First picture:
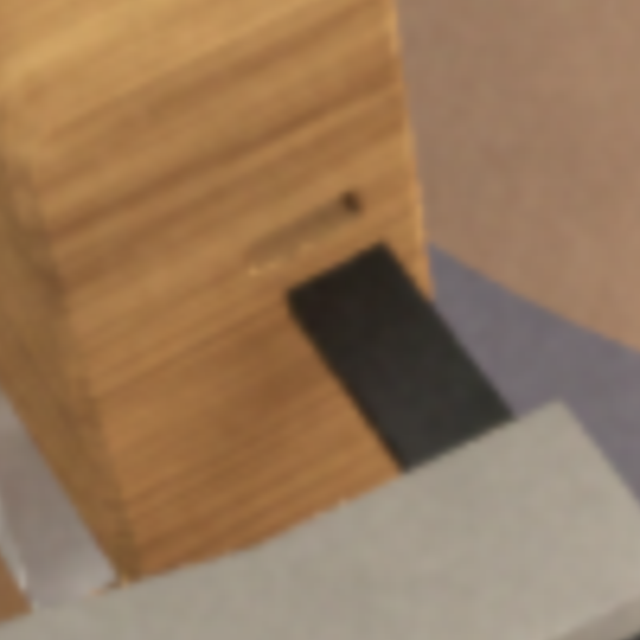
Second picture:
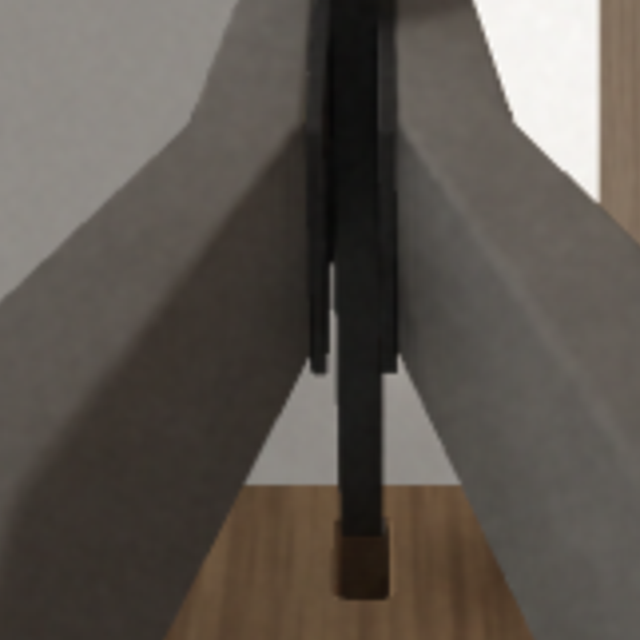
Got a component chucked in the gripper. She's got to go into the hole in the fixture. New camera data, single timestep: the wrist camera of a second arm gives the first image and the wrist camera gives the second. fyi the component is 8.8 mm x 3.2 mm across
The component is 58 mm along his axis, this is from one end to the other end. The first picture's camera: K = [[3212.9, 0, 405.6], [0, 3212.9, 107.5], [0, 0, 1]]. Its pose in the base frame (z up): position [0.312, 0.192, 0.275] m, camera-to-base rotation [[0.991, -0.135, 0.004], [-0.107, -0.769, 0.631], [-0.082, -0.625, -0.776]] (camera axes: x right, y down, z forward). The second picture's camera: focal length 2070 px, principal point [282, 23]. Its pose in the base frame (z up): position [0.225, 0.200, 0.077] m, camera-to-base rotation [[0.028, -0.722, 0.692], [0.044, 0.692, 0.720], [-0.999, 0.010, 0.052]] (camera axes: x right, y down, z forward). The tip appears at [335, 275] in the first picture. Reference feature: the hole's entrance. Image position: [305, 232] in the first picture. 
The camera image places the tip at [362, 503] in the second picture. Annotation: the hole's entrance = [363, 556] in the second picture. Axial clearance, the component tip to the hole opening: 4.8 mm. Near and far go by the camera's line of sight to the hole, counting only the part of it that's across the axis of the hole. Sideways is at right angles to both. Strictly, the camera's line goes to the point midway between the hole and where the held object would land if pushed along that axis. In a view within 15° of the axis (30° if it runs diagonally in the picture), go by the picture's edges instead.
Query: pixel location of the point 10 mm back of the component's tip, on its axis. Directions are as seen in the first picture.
[402, 367]
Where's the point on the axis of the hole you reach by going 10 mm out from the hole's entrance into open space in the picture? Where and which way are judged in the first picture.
[370, 322]
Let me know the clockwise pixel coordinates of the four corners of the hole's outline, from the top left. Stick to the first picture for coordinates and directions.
[248, 245], [356, 189], [361, 220], [254, 275]
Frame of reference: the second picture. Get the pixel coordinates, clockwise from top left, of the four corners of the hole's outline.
[338, 518], [389, 518], [389, 596], [336, 596]
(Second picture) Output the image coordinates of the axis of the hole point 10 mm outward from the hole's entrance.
[361, 442]
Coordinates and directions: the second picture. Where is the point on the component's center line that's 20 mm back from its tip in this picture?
[358, 264]
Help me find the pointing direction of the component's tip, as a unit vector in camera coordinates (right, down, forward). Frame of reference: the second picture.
[0.03, 0.93, 0.37]
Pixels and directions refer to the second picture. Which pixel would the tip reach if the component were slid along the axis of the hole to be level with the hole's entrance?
[363, 557]
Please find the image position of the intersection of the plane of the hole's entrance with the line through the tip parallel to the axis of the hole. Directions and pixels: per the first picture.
[304, 232]
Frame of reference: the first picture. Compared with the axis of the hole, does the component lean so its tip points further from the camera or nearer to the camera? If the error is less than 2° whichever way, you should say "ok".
ok
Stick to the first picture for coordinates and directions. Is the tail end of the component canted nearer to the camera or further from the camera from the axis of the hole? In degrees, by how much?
0°
